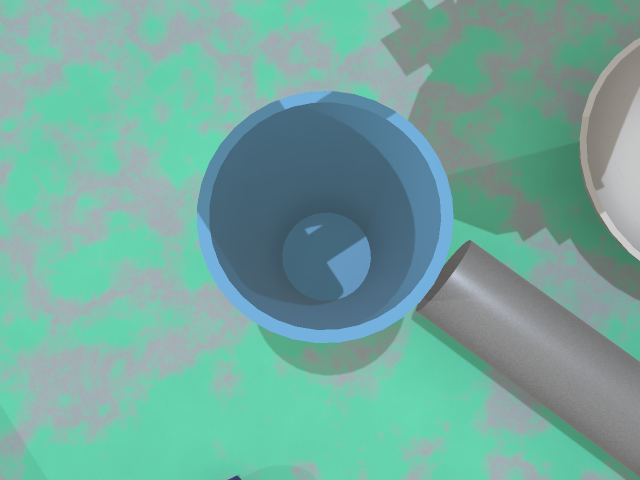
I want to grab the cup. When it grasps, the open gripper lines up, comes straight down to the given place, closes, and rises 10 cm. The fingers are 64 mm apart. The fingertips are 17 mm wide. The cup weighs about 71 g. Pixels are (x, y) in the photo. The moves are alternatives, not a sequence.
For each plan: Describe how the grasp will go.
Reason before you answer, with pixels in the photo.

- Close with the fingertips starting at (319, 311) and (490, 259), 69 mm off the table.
Way in: a finger hits the cup at (295, 328).
Answer: A finger hits the cup on the way in.

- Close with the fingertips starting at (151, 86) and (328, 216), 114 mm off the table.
Way in: clear.
Between the pads: nothing. They close 3 mm short of it.
Answer: The fingers miss it, and close on air.
